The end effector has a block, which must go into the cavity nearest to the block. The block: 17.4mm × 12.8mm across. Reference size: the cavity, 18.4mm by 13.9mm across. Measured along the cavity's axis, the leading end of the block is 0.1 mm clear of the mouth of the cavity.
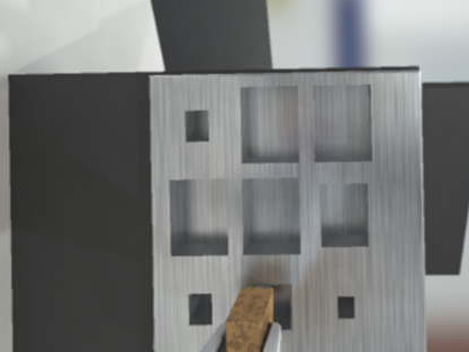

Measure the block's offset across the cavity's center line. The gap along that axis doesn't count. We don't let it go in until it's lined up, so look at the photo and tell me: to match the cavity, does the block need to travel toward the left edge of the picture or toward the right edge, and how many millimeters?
Toward the right edge, 6.1 mm

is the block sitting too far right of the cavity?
no

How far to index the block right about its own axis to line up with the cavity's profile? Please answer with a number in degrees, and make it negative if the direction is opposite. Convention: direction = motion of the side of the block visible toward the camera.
-2

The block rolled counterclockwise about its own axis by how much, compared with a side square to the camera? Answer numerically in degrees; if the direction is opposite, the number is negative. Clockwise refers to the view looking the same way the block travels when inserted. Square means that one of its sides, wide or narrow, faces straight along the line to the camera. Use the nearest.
19

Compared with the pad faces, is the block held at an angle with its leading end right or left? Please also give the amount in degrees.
0°

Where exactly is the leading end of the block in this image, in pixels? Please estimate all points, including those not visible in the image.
(257, 308)

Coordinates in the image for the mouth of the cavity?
(273, 308)

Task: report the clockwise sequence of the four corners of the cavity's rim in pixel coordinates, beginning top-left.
(255, 286), (289, 285), (290, 331), (256, 331)

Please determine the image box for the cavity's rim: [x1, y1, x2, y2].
[255, 285, 290, 331]

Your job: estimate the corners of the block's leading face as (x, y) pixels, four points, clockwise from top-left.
(243, 288), (271, 288), (271, 328), (243, 327)

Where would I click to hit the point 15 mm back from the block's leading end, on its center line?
(248, 332)

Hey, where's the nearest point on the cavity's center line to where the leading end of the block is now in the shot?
(273, 308)

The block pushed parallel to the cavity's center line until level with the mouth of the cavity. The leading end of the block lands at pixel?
(257, 307)
